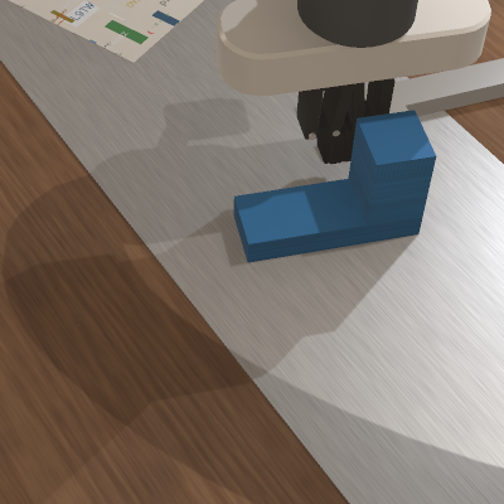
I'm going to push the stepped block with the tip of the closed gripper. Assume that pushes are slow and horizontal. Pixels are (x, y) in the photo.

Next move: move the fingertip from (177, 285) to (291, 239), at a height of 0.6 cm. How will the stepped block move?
It slides along with almost no turn.
